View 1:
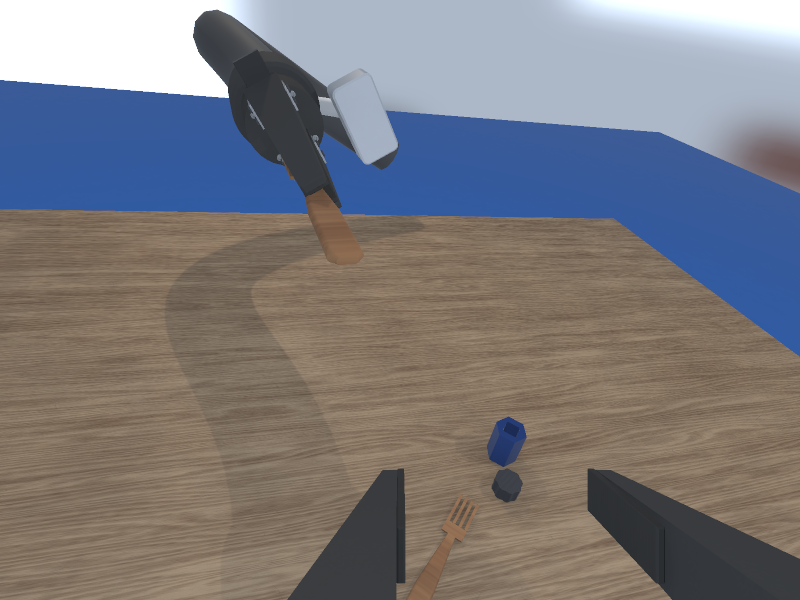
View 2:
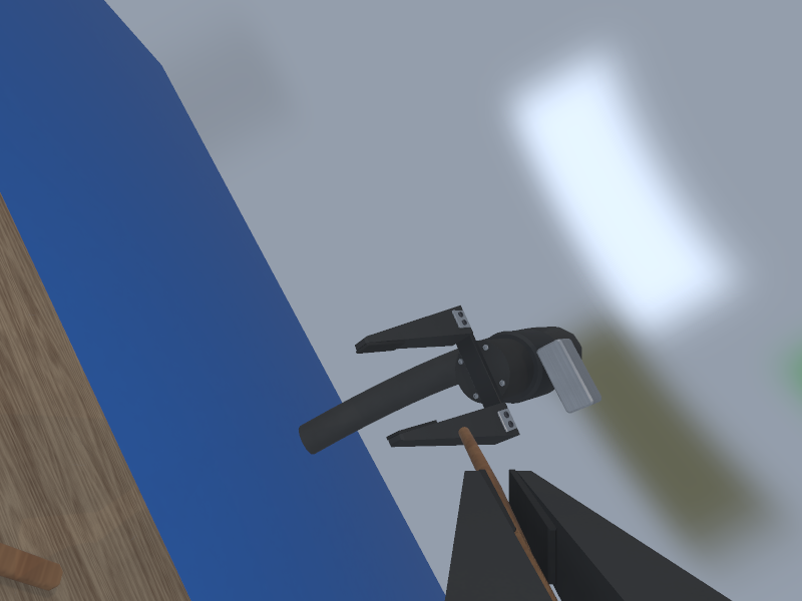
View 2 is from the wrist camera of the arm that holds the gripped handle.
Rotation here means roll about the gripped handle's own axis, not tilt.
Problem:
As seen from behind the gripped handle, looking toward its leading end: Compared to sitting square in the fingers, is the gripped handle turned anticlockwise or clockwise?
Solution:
Anticlockwise
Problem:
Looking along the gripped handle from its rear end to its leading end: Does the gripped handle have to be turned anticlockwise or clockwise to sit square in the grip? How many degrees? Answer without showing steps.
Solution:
Clockwise, 29°
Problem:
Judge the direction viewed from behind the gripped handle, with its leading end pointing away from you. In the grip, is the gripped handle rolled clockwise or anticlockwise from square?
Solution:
Anticlockwise
